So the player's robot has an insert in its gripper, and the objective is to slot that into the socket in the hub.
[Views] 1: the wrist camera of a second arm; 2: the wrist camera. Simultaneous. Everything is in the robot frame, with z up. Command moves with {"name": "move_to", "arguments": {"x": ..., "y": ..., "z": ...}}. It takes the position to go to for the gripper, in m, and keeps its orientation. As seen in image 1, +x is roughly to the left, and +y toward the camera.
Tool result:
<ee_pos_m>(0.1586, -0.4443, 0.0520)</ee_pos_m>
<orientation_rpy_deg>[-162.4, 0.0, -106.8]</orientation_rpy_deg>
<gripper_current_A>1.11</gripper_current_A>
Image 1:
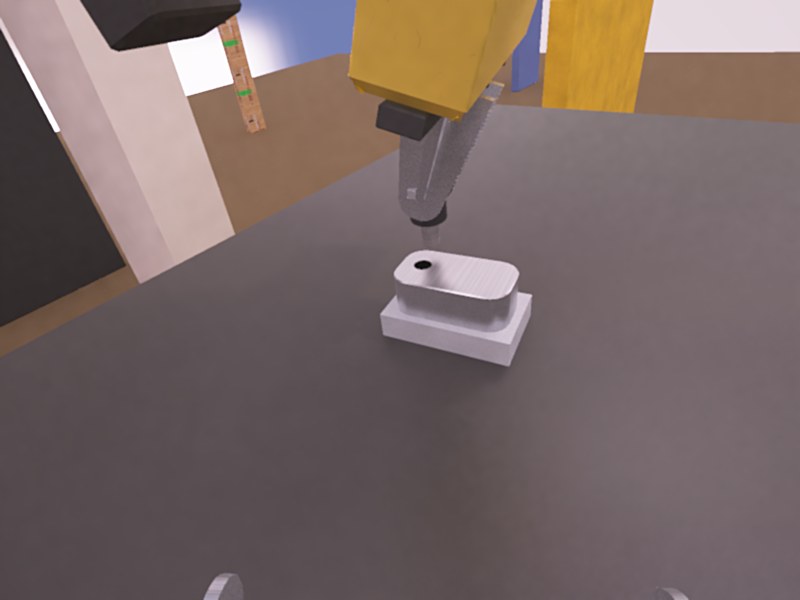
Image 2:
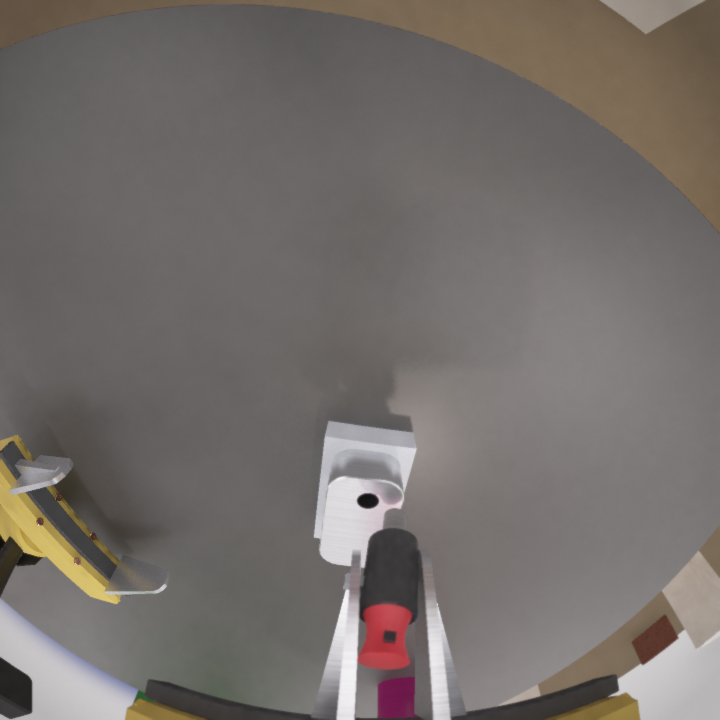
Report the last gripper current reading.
1.11 A
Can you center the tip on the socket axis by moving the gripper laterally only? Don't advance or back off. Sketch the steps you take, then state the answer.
Now at (0.1586, -0.4443, 0.0520)
Move by (0.0043, 0.0083, 0.0000)
x: 0.1586 + 0.0043 = 0.1629
y: -0.4443 + 0.0083 = -0.4360
z: 0.0520 + 0.0000 = 0.0520
Final answer: {"name": "move_to", "arguments": {"x": 0.1629, "y": -0.4360, "z": 0.0520}}
